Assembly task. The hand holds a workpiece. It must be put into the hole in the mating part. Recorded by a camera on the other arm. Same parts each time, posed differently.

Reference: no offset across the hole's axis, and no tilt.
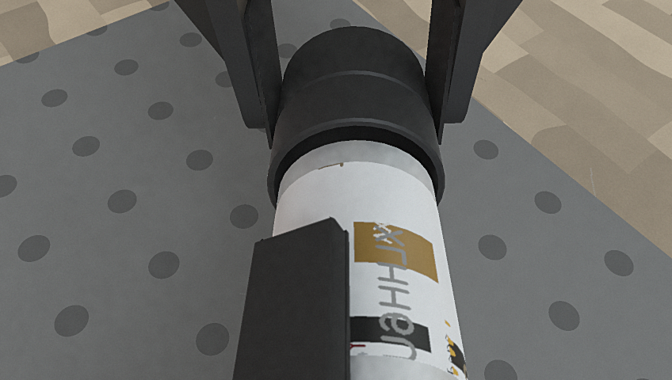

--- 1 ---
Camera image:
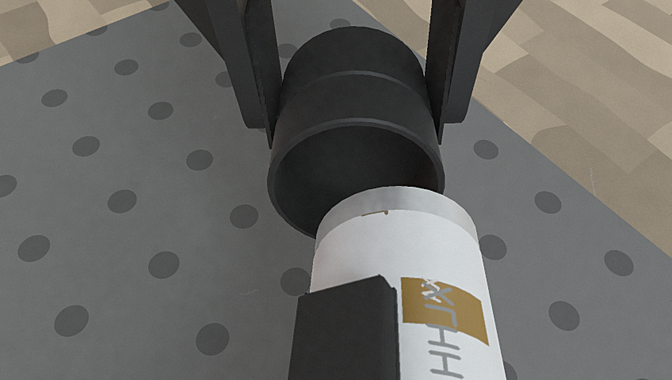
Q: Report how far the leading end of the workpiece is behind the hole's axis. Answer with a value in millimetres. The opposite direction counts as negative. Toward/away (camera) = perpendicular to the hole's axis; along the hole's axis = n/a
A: 4.2
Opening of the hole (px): [355, 191]
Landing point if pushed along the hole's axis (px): [392, 205]

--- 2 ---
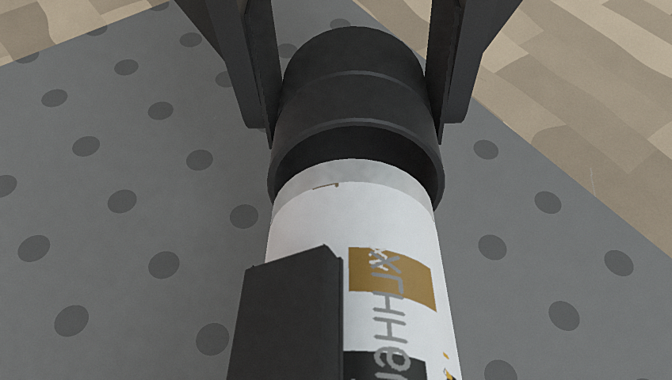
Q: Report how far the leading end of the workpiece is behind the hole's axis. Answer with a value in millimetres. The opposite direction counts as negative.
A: 0.4
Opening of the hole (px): [355, 191]
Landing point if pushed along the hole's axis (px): [351, 192]

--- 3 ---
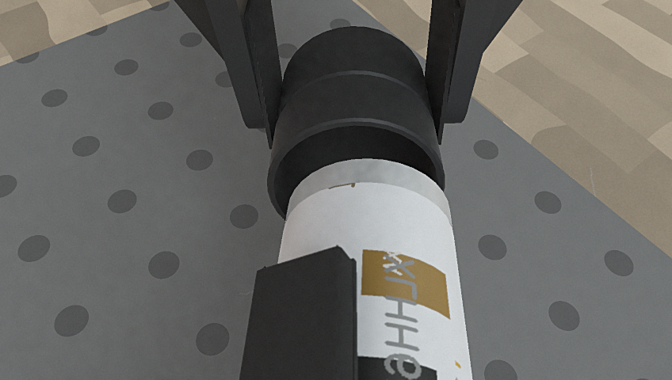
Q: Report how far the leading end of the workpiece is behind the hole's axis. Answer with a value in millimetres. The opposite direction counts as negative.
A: -0.3
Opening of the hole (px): [355, 191]
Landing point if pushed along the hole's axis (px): [367, 189]

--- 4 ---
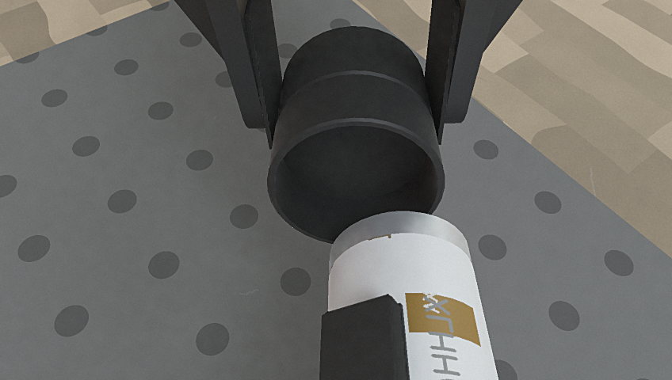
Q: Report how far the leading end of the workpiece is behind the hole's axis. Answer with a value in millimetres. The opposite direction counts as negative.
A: 16.4
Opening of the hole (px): [355, 191]
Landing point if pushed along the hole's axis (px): [397, 247]

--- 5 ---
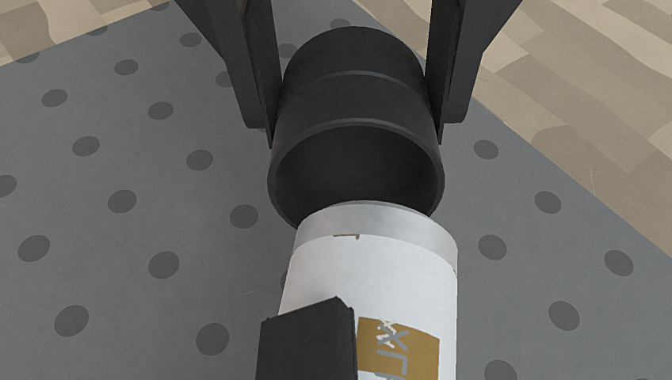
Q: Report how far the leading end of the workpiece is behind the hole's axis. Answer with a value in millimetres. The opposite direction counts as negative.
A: 3.4
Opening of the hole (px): [355, 191]
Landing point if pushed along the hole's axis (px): [374, 203]

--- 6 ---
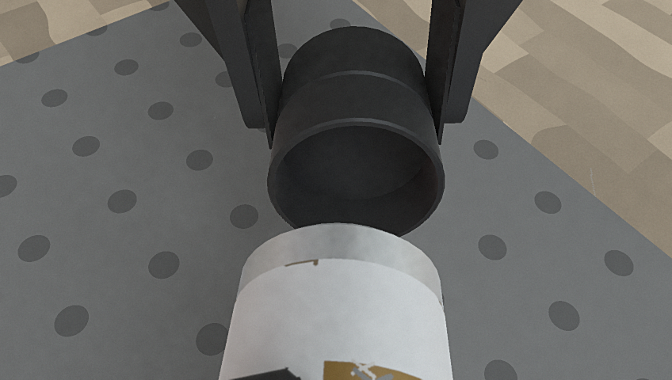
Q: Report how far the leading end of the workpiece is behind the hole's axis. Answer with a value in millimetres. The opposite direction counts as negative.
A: -5.0
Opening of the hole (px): [355, 191]
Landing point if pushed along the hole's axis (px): [341, 170]

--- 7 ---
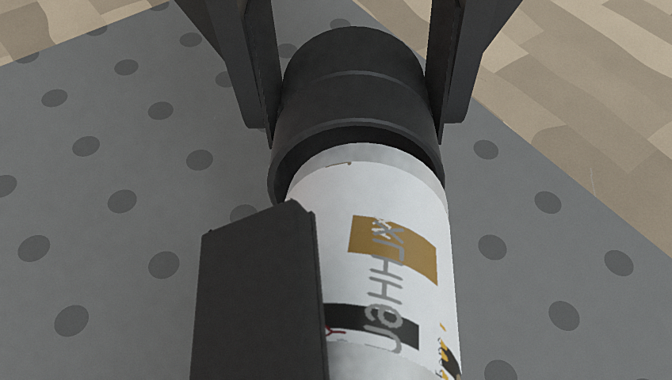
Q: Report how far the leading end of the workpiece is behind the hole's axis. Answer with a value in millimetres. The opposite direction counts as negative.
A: -0.5
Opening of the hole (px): [355, 191]
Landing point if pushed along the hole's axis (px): [366, 188]
